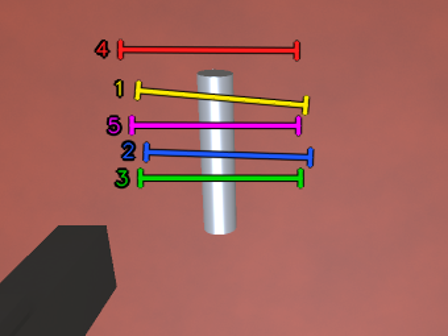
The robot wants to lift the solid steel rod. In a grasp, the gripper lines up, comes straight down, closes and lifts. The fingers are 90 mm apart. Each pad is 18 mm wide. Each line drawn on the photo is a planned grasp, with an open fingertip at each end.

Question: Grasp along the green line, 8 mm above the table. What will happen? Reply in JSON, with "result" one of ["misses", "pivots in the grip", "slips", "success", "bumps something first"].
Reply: {"result": "success"}
